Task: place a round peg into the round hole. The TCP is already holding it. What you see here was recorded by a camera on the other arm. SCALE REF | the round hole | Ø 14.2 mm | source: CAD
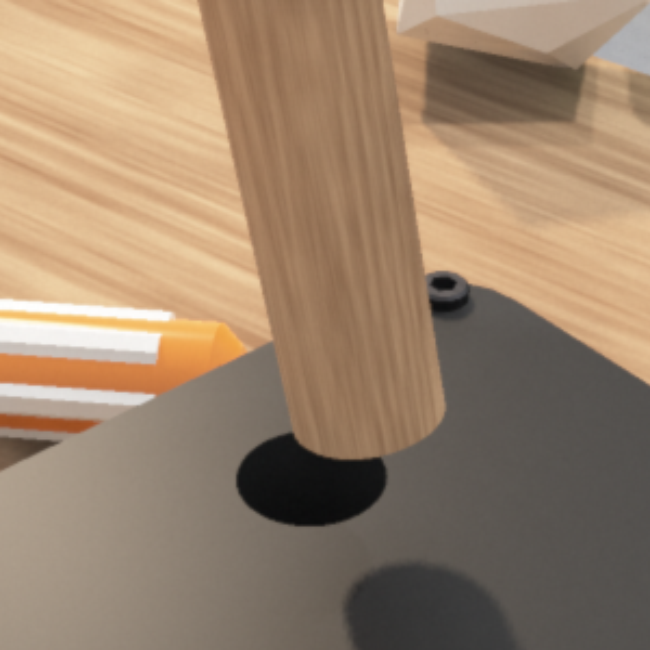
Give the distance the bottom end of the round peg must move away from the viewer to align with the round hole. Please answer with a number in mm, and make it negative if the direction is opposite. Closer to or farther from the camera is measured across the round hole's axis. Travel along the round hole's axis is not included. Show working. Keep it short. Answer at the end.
Tip at (368, 415), round hole at (311, 476)
Gap along the axis ≈ 11.6 mm
Pushed straight in, it lands at (370, 516)
Its miss has a component of 41.1 px toward the viewer
Scale that way ≈ 6.99 px/mm
Offset = 41.1 / 6.99 = 5.9 mm
Answer: 5.9
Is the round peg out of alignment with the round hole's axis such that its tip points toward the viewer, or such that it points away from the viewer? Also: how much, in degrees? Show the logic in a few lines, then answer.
If it were straight, the round peg would be seen about 52° from end-on
It's seen about 58° from end-on
Its upper end leans 58 - 52 = 6° away from the viewer, so its tip points toward the viewer
Answer: Toward, 6°
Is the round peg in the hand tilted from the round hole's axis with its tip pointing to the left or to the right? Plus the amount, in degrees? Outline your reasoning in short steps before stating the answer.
Tip at (368, 415)
30 mm back along its center line: (306, 82)
If it were straight, that would be at (362, 94)
The difference has a component of 55.8 px to the left
At about 13.29 px/mm, that's 55.8 / 13.29 = 4.2 mm
Its upper end leans asin(4.2 / 30) = 8° that way, so its tip points to the right
Answer: Right, 8°
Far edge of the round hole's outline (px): (310, 430)
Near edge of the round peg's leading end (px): (370, 457)
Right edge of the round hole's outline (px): (387, 474)
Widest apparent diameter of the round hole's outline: 151 px
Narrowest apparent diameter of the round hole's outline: 97 px
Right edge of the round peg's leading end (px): (445, 404)
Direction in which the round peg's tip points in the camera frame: [0.12, 0.76, 0.64]
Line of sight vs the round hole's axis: 50°
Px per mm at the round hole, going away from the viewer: 6.8
